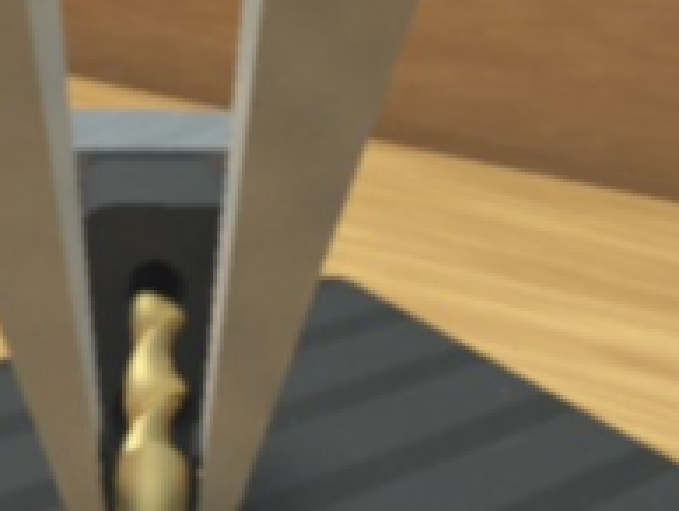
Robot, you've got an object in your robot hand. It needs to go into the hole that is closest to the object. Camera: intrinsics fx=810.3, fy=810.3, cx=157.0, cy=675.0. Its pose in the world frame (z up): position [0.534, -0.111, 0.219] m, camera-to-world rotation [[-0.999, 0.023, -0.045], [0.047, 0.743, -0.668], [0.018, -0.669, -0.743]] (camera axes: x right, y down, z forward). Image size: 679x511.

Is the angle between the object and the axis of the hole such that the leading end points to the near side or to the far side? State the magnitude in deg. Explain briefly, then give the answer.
Leading end at [159, 310]
50 mm back along its center line: [154, 435]
If it were straight, that would be at [172, 430]
The difference has a component of 2.9 px to the far side
At about 4.8 px/mm, that's 2.9 / 4.8 = 0.6 mm
Its tail end leans asin(0.6 / 50) = 1° that way, so its leading end points to the near side
Answer: near side, 1°

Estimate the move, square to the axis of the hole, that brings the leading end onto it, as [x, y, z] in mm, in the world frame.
[0.2, 0.0, 0.0]

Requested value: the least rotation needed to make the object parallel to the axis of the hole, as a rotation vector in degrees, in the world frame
[1, 0, 4]

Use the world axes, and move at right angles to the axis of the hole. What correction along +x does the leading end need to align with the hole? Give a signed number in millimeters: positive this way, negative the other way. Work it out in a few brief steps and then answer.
Move right ≈ -0.2 mm, along [-0.99, 0.00, 0.13]
Move to the far side ≈ 0.0 mm, along [-0.13, 0.00, -0.99]
x: -0.2 × -0.99 + 0.0 × -0.13 = 0.2 mm
Answer: 0.2

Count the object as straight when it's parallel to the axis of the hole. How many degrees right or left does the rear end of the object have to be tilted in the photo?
4° right.

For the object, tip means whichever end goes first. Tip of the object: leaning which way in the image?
Right

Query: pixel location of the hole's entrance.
[156, 294]

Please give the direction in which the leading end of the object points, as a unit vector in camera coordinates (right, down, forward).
[0.02, -0.76, 0.65]

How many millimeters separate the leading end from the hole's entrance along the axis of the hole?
8.9 mm

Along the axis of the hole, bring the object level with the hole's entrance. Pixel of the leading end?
[157, 294]
